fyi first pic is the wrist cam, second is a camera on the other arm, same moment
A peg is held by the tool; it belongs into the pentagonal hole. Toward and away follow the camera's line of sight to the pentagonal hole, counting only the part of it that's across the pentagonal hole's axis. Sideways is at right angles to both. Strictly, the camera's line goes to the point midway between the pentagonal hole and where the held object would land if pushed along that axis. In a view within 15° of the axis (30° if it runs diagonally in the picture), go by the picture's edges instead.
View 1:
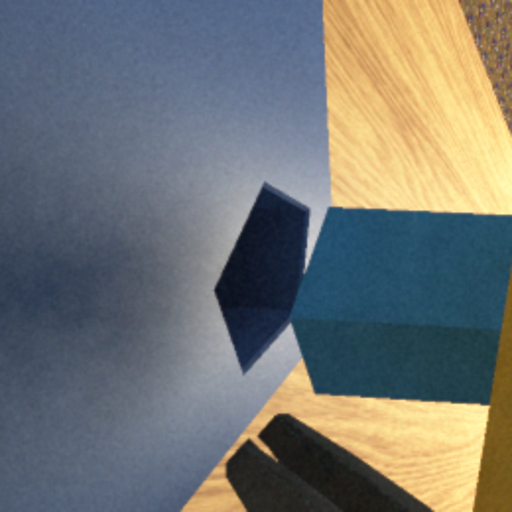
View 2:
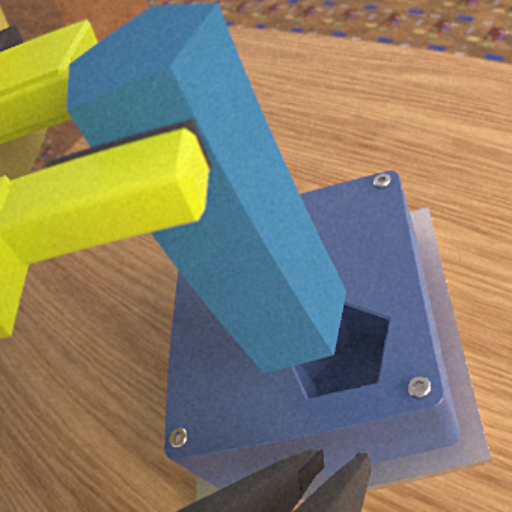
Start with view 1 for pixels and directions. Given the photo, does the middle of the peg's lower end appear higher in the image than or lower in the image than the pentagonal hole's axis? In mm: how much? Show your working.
Leading end at [334, 291], pentagonal hole at [269, 271]
Gap along the axis ≈ 14.3 mm
Pushed straight in, it lands at [249, 287]
Its miss has a component of 17.0 px down in the image
Scale that way ≈ 6.42 px/mm
Offset = 17.0 / 6.42 = 2.6 mm
=> lower, 2.6 mm

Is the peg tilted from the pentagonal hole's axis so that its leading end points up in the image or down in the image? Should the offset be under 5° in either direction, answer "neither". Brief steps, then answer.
Leading end at [334, 291]
20 mm back along its center line: [456, 298]
If it were straight, that would be at [456, 298]
The difference has a component of 0.0 px up in the image
At about 6.71 px/mm, that's 0.0 / 6.71 = 0.0 mm
Its rear end leans asin(0.0 / 20) = 0° that way
=> neither

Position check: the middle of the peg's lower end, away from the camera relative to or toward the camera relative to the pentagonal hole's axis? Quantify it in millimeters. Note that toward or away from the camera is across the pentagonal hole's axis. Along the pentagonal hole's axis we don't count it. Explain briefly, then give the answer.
View 1: leading end at [334, 291], pentagonal hole at [269, 271]
View 2: leading end at [294, 321], pentagonal hole at [336, 346]
Let g be the gap along the axis, d the offset away from view 1's camera, and s the offset downward in view 1
s ≈ 2.7 mm
In view 1 it looks 10.1 mm out along the axis: 0.89 g + 0.45 d = 10.1
In view 2 it looks 10.5 mm out along the axis: 0.57 g - 0.64 d - 0.51 s = 10.5
Solving: g = 14.3 mm, d = -5.8 mm
=> toward, 5.8 mm
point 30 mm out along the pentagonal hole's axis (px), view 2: [295, 279]
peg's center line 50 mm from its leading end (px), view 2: [200, 172]
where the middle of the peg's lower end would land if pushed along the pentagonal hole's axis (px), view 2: [314, 350]
